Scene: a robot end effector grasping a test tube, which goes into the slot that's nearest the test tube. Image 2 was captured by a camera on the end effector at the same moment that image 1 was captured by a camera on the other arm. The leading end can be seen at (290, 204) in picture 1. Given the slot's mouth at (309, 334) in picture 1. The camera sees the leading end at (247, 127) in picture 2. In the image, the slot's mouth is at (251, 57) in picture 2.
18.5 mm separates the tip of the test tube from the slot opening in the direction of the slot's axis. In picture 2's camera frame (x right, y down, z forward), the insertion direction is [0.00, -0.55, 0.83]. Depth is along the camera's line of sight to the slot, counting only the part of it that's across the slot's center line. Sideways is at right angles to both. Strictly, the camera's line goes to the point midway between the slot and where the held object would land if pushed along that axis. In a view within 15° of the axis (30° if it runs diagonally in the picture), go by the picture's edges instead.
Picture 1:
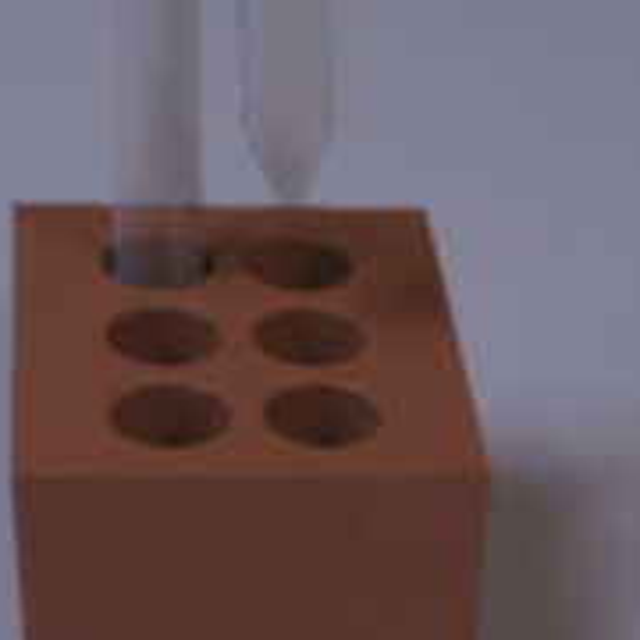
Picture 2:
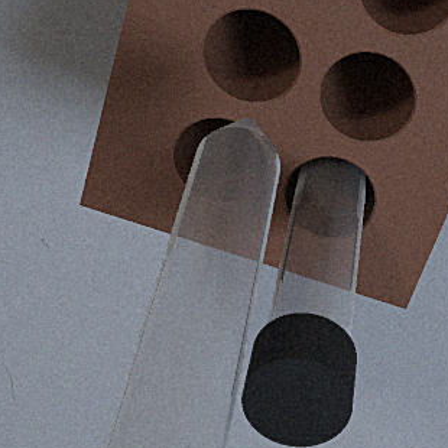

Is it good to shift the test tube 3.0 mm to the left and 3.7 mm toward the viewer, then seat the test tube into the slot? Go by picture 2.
No. Swing the test tube's rear end 2 degrees to the left and 5 degrees toward the viewer, pivoting on its leading end. Then make that move, and push it straight in.

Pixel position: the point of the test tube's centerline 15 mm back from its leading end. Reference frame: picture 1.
(287, 99)

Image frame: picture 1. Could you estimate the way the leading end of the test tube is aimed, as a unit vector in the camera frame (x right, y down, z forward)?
[-0.06, 0.78, 0.62]

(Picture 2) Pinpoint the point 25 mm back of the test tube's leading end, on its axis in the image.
(225, 213)

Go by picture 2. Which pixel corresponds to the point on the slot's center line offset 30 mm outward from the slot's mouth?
(225, 130)

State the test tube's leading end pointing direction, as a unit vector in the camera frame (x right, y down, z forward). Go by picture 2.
[0.00, -0.62, 0.78]

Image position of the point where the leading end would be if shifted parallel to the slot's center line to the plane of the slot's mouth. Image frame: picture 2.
(261, 83)

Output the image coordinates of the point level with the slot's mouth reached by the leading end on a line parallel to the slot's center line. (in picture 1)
(287, 321)
